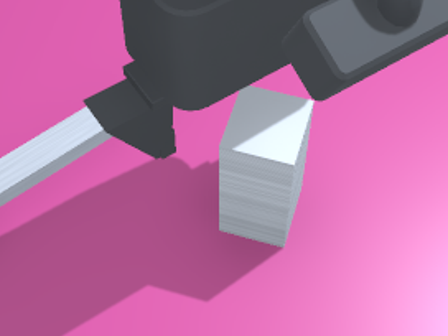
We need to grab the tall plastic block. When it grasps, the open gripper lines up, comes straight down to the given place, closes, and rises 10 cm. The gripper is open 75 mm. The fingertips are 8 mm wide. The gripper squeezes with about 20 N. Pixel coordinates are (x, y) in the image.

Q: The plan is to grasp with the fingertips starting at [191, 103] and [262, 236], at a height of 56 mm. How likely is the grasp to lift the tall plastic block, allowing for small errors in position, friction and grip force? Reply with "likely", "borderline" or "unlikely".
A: unlikely
